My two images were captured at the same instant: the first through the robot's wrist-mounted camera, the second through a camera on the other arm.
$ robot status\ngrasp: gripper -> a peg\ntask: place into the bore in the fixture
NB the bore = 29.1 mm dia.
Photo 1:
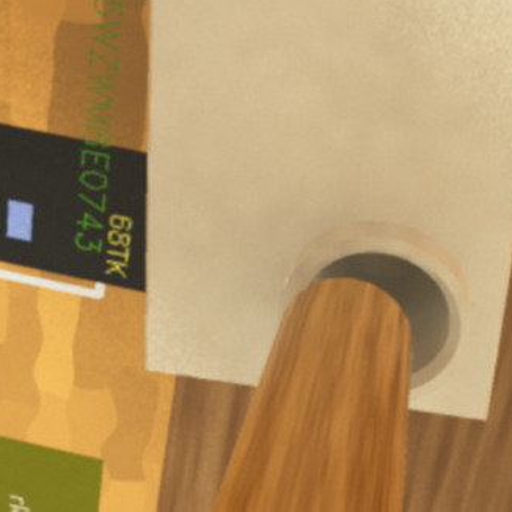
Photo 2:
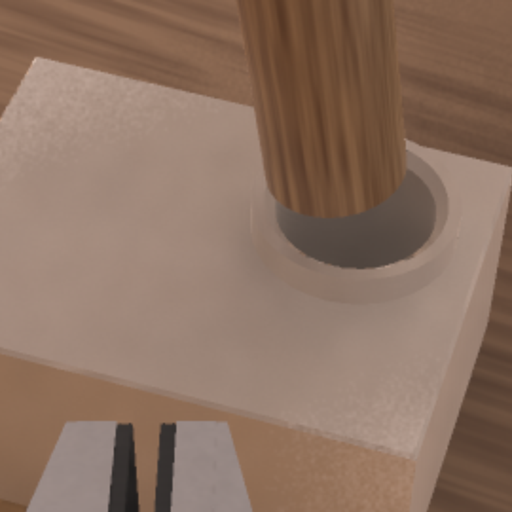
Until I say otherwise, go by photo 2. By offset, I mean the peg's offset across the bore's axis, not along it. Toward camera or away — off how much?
4.0 mm toward the camera.

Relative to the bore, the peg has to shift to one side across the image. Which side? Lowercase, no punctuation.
right

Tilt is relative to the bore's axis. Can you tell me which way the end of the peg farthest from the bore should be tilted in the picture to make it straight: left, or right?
Right

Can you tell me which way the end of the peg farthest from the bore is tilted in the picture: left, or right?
Left

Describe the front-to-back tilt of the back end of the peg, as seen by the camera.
Leaning away from the camera
